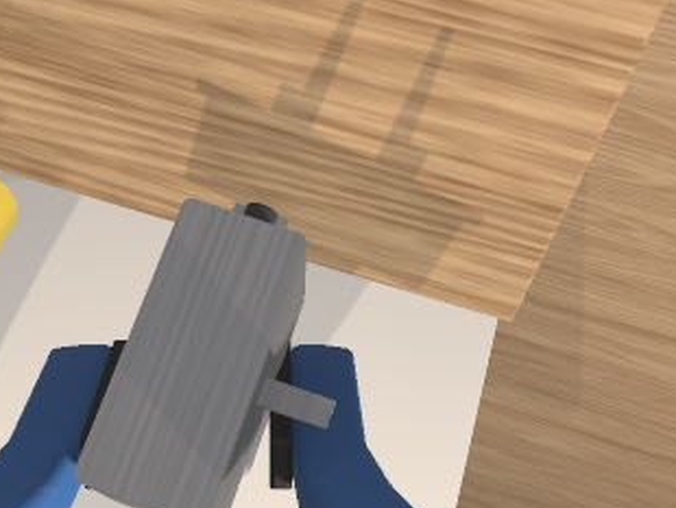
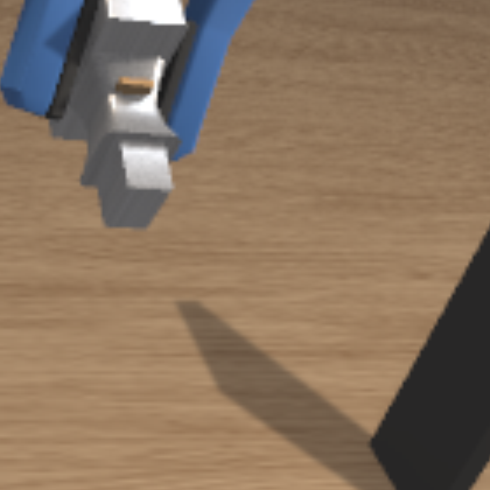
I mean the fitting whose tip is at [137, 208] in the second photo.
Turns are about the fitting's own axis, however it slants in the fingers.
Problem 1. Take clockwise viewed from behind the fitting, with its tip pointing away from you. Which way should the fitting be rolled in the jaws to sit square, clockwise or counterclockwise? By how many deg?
19.1 degrees counterclockwise
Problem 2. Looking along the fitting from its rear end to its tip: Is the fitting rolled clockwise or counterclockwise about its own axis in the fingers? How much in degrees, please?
19.1 degrees clockwise
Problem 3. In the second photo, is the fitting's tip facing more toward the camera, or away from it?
toward
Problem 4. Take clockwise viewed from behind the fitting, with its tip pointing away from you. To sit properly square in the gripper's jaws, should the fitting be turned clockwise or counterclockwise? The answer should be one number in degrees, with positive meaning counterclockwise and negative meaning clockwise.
19.1
